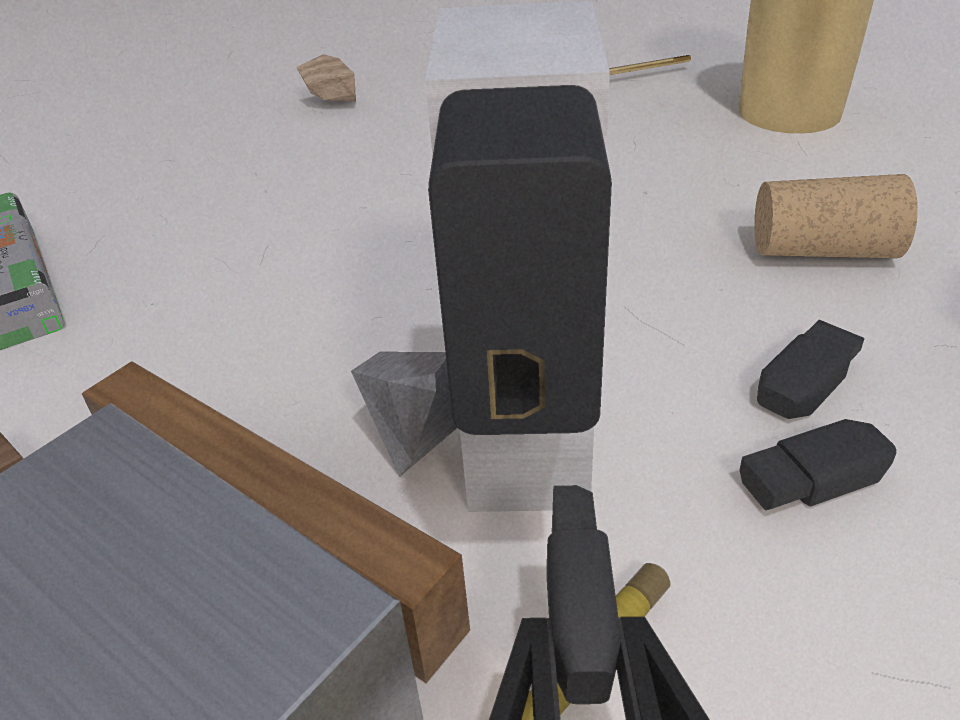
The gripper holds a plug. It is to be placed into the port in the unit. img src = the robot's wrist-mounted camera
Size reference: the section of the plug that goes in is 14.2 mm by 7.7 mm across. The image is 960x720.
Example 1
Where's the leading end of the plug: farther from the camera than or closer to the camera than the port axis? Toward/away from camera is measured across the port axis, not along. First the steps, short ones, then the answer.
Tip at (571, 507), port at (516, 384)
Gap along the axis ≈ 3.3 mm
Pushed straight in, it lands at (570, 494)
Its miss has a component of 111.6 px farther from the camera
Scale that way ≈ 3.69 px/mm
Offset = 111.6 / 3.69 = 30.2 mm
Final answer: Farther
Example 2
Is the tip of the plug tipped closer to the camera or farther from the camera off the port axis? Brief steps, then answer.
If it were straight, the plug would be seen about 50° from end-on
It's seen about 52° from end-on
Its tail end leans 52 - 50 = 2° farther from the camera, so its tip points closer to the camera
Final answer: Closer
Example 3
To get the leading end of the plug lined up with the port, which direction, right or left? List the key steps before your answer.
Tip at (571, 507), port at (516, 384)
Gap along the axis ≈ 3.3 mm
Pushed straight in, it lands at (570, 494)
Its miss has a component of 48.4 px right
Scale that way ≈ 5.26 px/mm
Offset = 48.4 / 5.26 = 9.2 mm
Final answer: Left
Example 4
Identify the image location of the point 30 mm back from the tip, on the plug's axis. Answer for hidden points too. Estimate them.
(584, 646)
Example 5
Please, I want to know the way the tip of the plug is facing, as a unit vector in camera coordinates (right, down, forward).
[0.01, -0.66, 0.75]
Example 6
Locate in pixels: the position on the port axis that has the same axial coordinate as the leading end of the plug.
(517, 397)
